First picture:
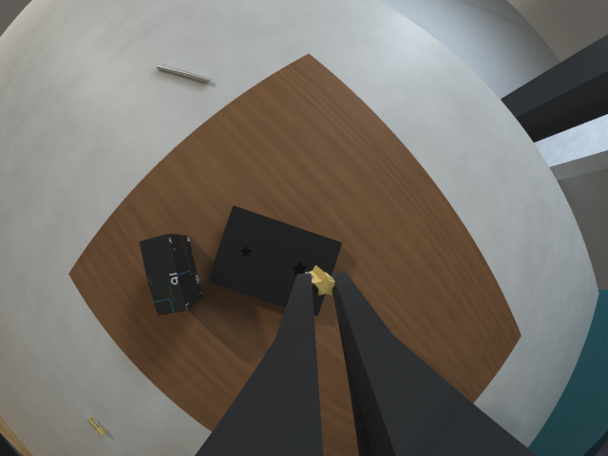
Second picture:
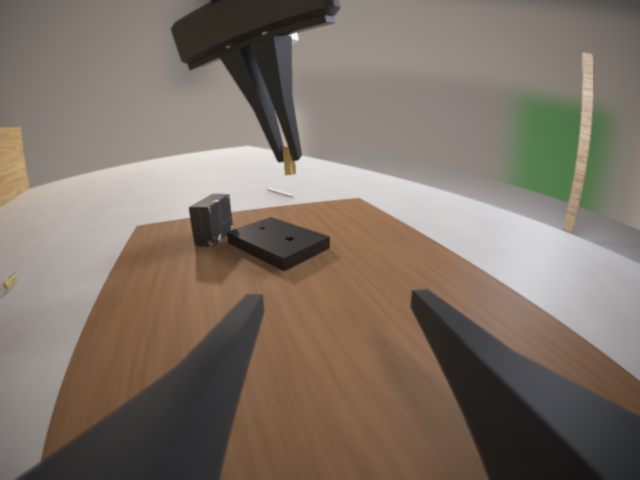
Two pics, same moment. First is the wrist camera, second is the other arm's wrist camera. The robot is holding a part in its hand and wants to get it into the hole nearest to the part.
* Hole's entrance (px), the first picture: (299, 269)
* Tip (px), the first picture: (315, 275)
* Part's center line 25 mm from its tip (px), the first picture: (325, 286)
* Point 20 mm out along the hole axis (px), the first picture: (302, 272)
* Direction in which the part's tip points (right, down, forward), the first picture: [-0.12, 0.01, 0.99]
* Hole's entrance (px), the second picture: (289, 238)
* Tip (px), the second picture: (290, 174)
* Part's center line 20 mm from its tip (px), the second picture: (288, 152)
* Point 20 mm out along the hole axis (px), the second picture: (288, 219)
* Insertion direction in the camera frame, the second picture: [0.00, 0.92, 0.40]
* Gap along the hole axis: 61.3 mm
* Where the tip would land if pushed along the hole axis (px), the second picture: (292, 237)
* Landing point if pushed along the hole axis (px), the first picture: (300, 264)
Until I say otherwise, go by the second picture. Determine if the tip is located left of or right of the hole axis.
Right
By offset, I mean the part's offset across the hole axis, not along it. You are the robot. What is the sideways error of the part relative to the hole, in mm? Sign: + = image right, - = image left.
+2.6 mm
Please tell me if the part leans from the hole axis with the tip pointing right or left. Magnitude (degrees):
Right, 2°
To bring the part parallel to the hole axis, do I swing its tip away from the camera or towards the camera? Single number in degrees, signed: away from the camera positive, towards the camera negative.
-2
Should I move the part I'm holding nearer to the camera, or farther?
I should move it nearer.
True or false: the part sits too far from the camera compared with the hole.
True
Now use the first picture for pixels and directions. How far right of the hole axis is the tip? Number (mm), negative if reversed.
1.0
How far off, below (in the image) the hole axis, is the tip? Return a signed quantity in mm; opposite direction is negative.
-3.5
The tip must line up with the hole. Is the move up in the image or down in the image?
Down
